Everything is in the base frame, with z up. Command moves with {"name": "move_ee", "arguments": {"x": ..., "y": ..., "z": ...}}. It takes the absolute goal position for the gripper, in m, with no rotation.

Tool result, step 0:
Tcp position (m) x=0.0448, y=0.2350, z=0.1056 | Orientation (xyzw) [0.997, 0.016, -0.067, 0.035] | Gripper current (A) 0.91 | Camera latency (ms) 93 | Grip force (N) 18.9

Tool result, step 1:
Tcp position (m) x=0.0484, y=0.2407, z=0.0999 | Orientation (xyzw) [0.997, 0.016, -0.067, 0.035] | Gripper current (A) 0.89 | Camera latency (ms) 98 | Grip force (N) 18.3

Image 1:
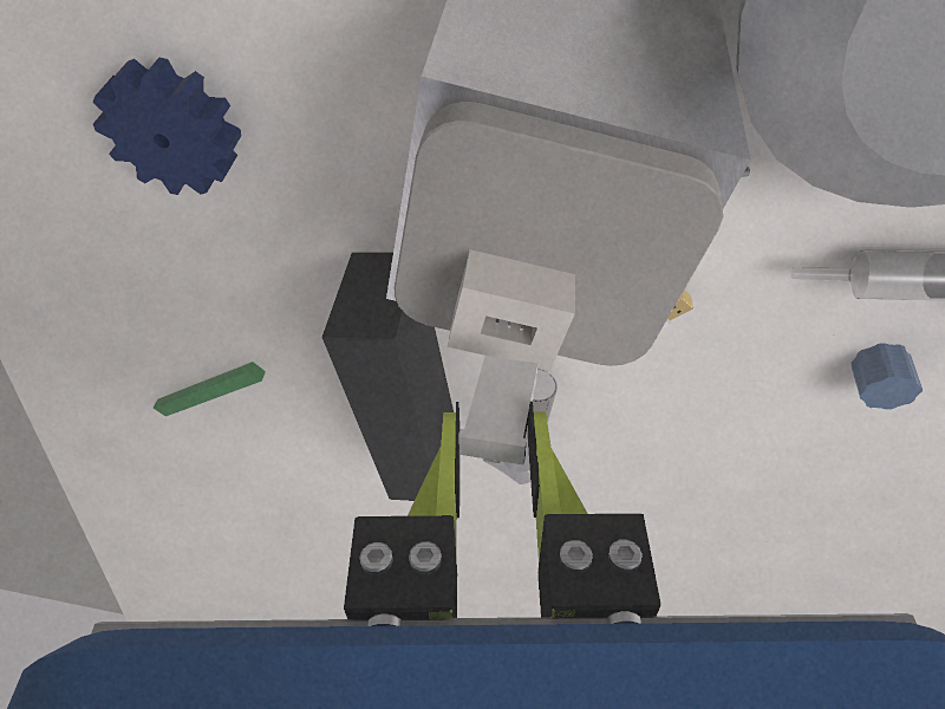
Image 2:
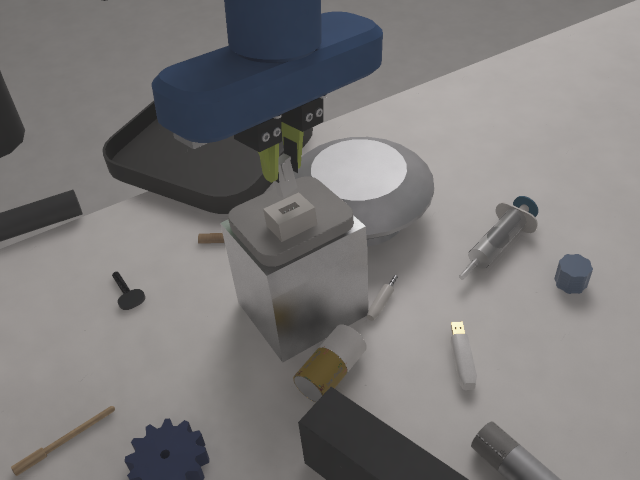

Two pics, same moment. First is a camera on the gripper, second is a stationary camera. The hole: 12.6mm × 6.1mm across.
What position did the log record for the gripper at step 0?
x=0.0448, y=0.2350, z=0.1056
